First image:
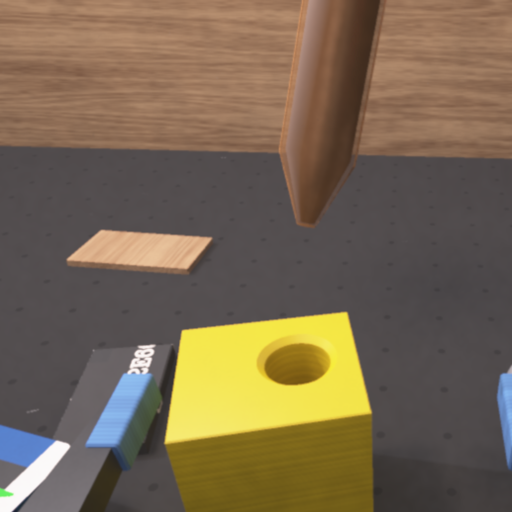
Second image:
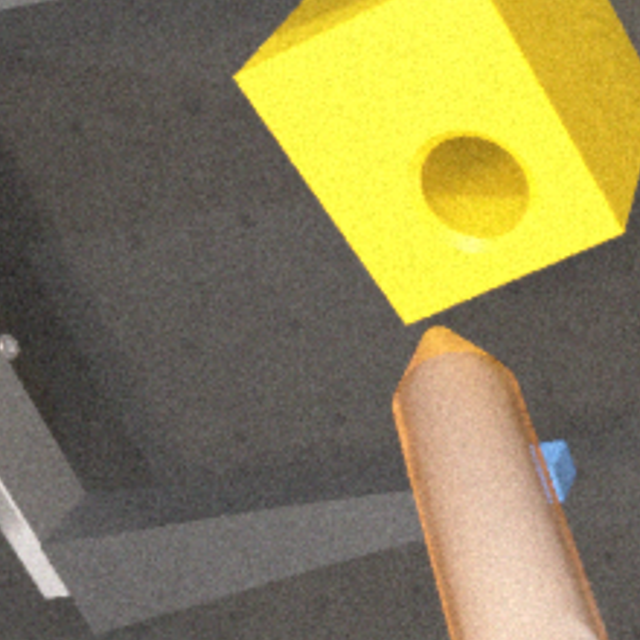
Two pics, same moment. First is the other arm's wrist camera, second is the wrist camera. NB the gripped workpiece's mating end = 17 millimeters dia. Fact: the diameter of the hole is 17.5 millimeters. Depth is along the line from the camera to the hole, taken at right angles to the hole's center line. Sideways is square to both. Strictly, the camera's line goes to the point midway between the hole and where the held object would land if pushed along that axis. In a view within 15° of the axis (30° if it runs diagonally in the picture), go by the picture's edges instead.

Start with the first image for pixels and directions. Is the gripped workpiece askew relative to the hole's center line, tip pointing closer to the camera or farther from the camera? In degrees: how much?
closer, 16.6 degrees

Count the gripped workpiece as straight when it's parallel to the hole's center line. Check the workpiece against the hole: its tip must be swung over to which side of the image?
Right

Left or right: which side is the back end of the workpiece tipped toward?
Right
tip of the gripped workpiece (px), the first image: (306, 225)
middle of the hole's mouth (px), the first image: (297, 358)
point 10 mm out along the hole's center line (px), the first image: (294, 328)
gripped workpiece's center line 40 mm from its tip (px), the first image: (337, 41)
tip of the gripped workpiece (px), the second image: (437, 339)
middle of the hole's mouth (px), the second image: (472, 193)
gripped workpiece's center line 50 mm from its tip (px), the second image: (510, 575)
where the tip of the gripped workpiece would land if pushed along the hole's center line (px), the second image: (489, 221)
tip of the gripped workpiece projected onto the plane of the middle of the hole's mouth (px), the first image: (317, 356)

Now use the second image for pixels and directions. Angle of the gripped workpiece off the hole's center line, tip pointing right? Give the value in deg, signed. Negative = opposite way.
-21.5
